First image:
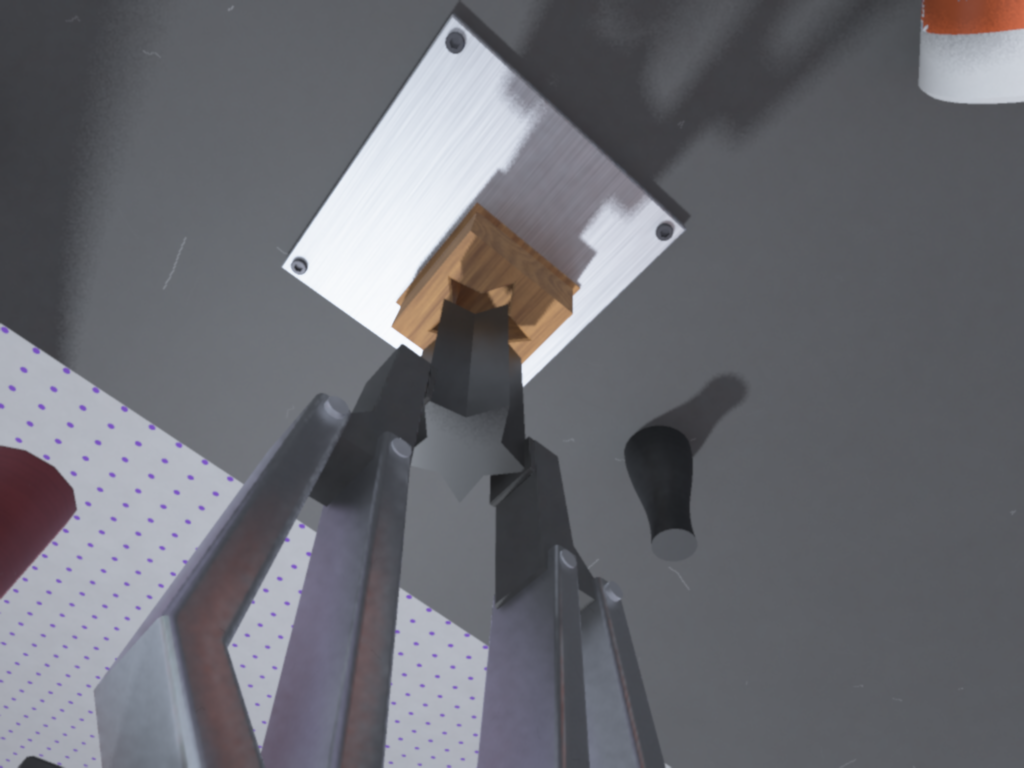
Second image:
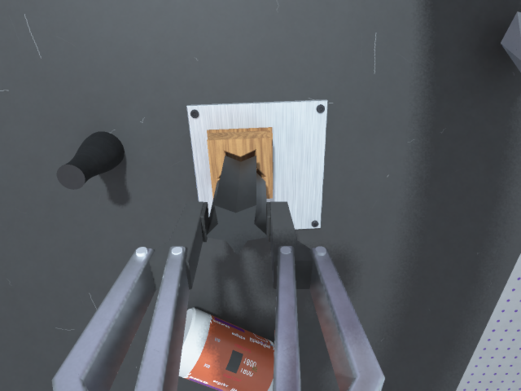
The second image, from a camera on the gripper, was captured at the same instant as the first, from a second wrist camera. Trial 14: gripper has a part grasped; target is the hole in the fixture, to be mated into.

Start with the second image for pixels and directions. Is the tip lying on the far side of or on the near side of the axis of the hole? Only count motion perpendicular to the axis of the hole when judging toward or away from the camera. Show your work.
The second image: tip at (241, 174), hole at (241, 170)
The first image: tip at (473, 340), hole at (480, 320)
Let g be the gap along the axis, d the offset away from the second image's camera, and s the offset to the right in the second image
s ≈ -0.1 mm
In the second image it looks 2.8 mm out along the axis: 0.36 g + 0.93 d = 2.8
In the first image it looks 7.1 mm out along the axis: 0.47 g - 0.77 d - 0.44 s = 7.1
Solving: g = 12.2 mm, d = -1.7 mm
So: Near side
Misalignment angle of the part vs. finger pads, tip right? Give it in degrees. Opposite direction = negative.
0
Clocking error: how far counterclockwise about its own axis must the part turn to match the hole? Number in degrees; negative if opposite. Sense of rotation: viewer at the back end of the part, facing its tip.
2
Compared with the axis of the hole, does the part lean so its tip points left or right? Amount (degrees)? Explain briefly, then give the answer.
Tip at (241, 174)
50 mm back along its center line: (237, 215)
If it were straight, that would be at (240, 208)
The difference has a component of 3.0 px left
At about 1.79 px/mm, that's 3.0 / 1.79 = 1.7 mm
Its back end leans asin(1.7 / 50) = 2° that way, so its tip points right
So: Right, 2 degrees
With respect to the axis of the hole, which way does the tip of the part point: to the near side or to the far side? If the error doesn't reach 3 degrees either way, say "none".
Near side
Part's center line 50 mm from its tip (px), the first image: (465, 421)
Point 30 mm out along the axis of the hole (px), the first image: (469, 363)
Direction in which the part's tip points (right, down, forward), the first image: [-0.01, -0.50, 0.86]
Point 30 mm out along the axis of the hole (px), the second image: (241, 187)
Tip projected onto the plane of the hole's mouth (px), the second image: (241, 168)
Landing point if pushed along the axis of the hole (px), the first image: (477, 323)
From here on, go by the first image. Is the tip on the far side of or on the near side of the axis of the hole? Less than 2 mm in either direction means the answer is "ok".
ok
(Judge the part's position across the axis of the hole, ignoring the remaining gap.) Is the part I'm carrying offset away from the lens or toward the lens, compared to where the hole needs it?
It's offset away from the lens.
